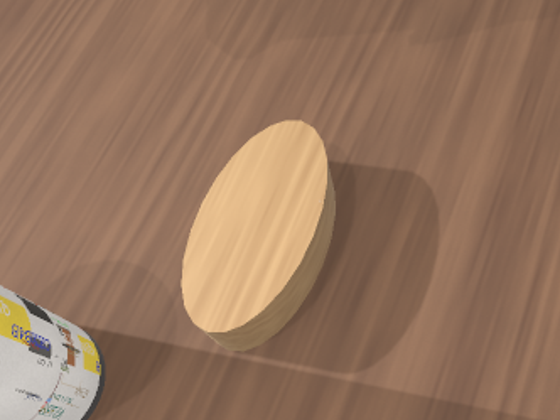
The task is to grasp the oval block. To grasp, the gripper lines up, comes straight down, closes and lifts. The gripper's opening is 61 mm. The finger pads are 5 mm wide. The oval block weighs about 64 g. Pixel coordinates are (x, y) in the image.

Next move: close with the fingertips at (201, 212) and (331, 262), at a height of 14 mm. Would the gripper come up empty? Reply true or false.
false
